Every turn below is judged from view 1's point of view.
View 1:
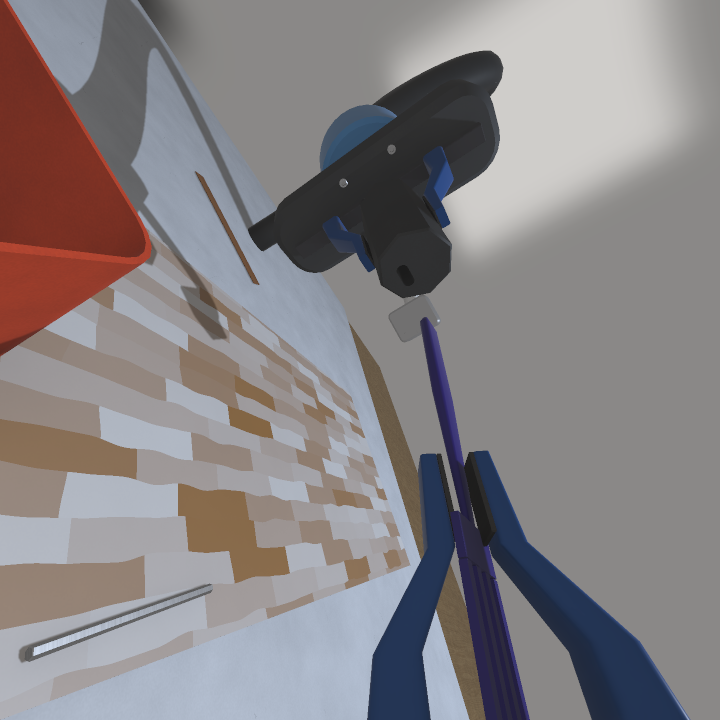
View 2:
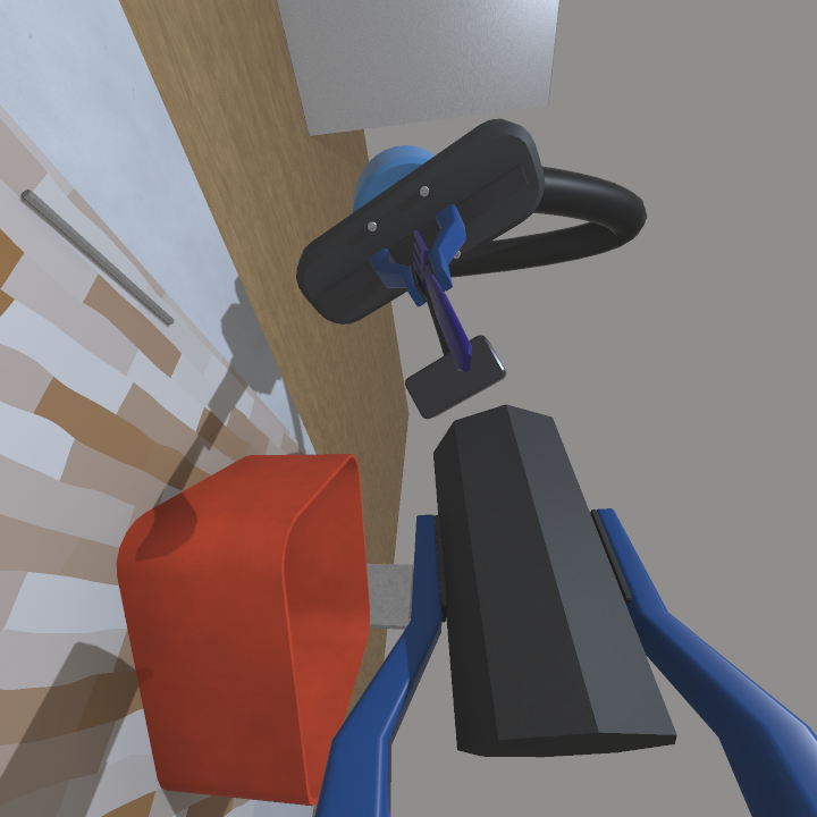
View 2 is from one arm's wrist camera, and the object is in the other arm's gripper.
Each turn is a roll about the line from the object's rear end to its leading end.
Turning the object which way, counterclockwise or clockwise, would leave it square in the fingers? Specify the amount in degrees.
32° clockwise

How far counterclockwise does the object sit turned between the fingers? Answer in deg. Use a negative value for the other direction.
32
